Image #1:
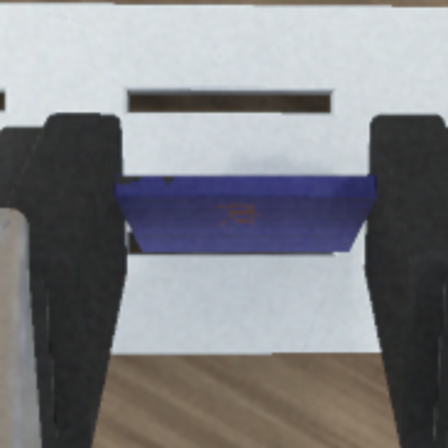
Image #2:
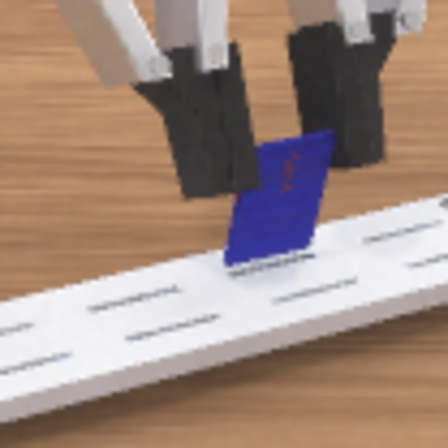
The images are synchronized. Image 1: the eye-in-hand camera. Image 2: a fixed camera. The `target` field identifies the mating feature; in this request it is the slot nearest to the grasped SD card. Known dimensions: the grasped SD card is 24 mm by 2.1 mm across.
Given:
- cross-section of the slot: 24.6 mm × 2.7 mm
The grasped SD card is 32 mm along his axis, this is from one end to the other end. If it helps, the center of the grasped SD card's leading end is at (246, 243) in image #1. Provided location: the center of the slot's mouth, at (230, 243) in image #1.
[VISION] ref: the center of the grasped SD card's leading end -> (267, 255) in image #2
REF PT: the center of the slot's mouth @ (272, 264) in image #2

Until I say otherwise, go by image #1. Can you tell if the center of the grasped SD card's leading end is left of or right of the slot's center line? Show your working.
Leading end at (246, 243), slot at (230, 243)
Gap along the axis ≈ 2.6 mm
Pushed straight in, it lands at (245, 242)
Its miss has a component of 14.9 px right
Scale that way ≈ 8.44 px/mm
Offset = 14.9 / 8.44 = 1.8 mm
Answer: right

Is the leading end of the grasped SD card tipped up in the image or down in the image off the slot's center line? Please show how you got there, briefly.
Leading end at (246, 243)
30 mm back along its center line: (246, 189)
If it were straight, that would be at (251, 252)
The difference has a component of 62.2 px up in the image
At about 10.79 px/mm, that's 62.2 / 10.79 = 5.8 mm
Its back end leans asin(5.8 / 30) = 11° that way, so its leading end points down in the image
Answer: down
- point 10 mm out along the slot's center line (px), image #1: (231, 245)
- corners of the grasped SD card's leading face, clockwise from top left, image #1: (142, 234), (348, 234), (349, 252), (142, 252)
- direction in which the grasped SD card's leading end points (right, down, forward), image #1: [-0.03, 0.18, 0.98]
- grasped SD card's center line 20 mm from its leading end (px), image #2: (282, 184)
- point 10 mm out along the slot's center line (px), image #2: (274, 225)
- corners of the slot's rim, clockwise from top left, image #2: (226, 272), (311, 251), (318, 255), (232, 276)
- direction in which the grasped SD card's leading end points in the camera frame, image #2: [-0.09, 0.81, 0.58]
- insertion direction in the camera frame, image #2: [0.02, 0.90, 0.44]
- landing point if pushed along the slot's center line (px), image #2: (266, 265)

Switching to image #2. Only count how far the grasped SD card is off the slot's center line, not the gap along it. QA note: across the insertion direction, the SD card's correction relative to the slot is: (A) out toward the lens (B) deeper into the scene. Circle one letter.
B

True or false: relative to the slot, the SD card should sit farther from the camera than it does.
True

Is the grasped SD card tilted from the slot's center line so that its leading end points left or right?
left

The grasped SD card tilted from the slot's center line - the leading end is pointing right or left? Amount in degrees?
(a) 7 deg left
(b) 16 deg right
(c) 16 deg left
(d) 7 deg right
a
